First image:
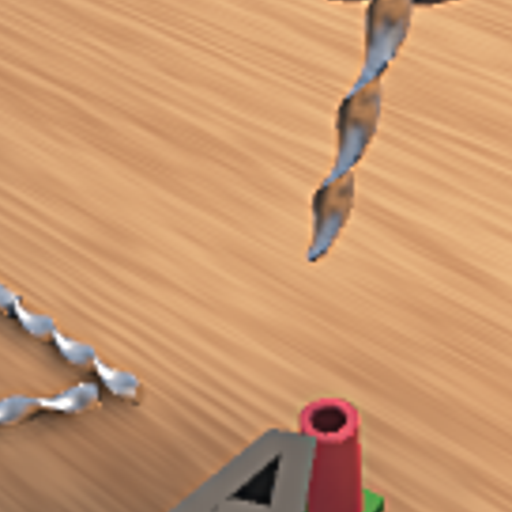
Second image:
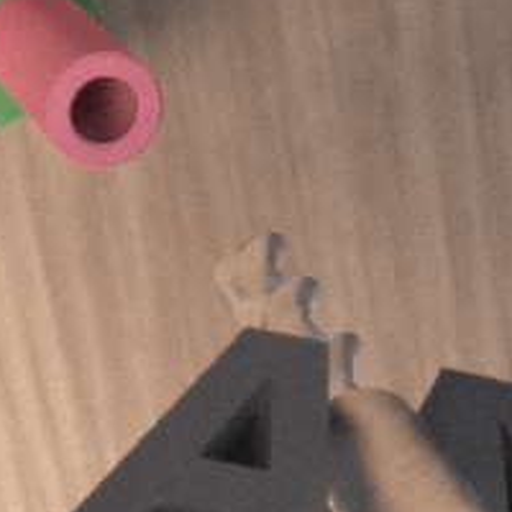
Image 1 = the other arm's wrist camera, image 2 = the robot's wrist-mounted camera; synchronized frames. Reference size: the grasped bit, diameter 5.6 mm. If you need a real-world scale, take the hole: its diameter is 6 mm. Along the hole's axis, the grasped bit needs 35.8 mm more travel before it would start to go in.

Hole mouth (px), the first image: (328, 418)
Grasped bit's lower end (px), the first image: (317, 251)
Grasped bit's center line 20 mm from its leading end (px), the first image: (352, 134)
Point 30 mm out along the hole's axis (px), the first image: (319, 282)
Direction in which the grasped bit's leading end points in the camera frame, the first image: [-0.28, 0.64, 0.72]
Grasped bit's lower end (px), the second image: (251, 260)
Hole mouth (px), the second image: (105, 111)
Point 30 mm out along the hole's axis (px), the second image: (224, 231)
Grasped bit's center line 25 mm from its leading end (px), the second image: (307, 351)
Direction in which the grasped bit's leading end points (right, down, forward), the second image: [-0.06, -0.20, 0.98]
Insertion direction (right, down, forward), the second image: [-0.29, -0.35, 0.89]
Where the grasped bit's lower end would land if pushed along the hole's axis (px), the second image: (104, 111)
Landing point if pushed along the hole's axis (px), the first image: (329, 418)

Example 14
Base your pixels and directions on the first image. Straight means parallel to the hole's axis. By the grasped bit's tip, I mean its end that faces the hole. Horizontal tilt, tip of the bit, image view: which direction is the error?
Left

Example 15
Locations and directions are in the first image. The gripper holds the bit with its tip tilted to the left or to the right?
The tip is tilted to the left.

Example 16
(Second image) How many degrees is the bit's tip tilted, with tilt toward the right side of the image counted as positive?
13.0°

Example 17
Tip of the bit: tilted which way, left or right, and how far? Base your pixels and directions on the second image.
13.0° to the right
